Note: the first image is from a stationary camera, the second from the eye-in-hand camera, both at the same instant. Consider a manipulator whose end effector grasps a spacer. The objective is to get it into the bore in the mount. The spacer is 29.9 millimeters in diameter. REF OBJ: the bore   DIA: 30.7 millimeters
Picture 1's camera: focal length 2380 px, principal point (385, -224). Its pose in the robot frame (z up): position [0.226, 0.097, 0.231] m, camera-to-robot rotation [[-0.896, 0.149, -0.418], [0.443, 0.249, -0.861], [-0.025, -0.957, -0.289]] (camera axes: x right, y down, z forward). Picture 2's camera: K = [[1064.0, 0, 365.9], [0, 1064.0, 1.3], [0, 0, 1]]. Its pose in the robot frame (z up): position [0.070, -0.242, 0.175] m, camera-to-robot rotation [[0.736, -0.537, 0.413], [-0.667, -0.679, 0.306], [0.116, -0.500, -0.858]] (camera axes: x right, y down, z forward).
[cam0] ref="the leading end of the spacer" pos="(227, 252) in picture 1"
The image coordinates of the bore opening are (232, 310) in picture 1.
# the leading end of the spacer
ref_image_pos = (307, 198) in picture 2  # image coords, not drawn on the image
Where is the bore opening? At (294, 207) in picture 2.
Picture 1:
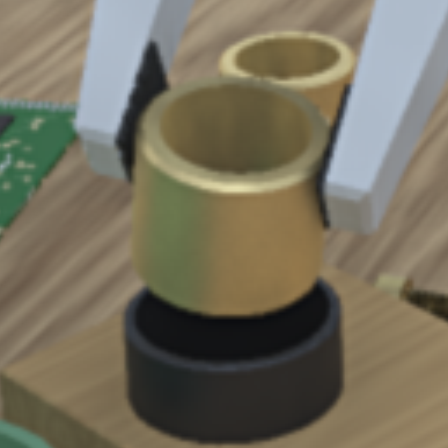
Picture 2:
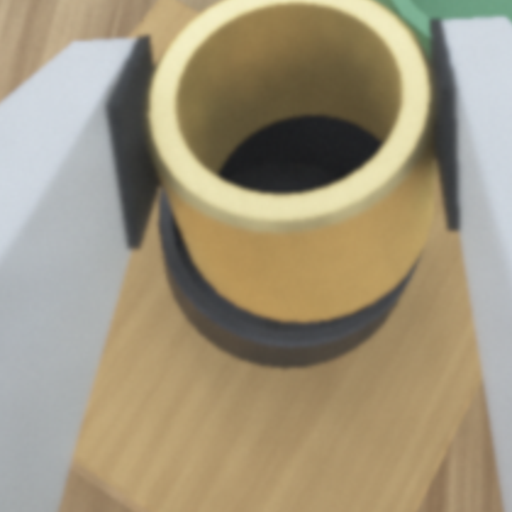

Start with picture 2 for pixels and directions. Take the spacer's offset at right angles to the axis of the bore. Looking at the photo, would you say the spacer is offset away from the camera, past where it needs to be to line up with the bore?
No

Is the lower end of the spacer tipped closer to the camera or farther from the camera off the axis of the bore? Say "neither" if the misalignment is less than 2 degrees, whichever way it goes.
Closer

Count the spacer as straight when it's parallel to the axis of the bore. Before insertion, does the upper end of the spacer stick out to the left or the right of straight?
left

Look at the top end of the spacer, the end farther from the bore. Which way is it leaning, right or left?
Left
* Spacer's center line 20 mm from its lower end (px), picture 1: (234, 145)
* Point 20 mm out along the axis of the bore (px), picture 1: (226, 192)
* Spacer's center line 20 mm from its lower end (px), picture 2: (292, 109)
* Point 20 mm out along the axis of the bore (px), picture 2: (305, 147)
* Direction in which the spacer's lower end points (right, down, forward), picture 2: [0.04, 0.61, 0.79]
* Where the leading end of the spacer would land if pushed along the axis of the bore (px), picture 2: (303, 222)
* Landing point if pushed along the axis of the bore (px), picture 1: (229, 303)

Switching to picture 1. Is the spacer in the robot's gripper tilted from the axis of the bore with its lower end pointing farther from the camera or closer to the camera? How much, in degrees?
Farther, 10 degrees

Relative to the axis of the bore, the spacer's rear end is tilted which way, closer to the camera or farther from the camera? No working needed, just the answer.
Closer

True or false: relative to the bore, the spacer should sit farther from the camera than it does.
False

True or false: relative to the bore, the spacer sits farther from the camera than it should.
True
